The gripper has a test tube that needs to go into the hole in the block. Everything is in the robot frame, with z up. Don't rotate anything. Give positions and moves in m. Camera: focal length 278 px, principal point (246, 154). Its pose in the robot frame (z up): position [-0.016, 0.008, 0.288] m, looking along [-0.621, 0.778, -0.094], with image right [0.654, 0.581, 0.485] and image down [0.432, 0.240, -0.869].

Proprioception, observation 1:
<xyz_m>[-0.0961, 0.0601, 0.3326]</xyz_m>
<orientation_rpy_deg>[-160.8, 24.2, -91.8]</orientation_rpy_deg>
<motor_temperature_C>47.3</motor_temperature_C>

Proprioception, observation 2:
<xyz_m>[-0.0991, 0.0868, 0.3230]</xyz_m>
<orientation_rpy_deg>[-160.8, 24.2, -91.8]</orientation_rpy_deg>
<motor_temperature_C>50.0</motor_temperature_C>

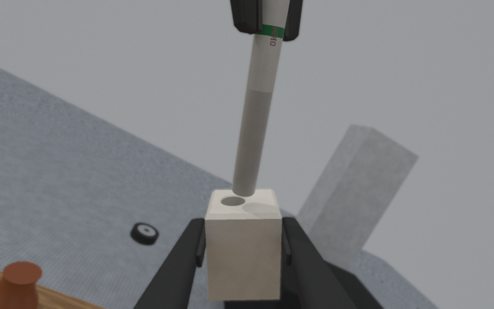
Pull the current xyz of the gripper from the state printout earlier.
[-0.0991, 0.0868, 0.3230]
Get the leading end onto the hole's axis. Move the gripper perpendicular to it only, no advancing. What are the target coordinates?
[-0.1072, 0.0883, 0.3213]
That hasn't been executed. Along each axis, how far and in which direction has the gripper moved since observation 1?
[-0.0030, 0.0267, -0.0096]
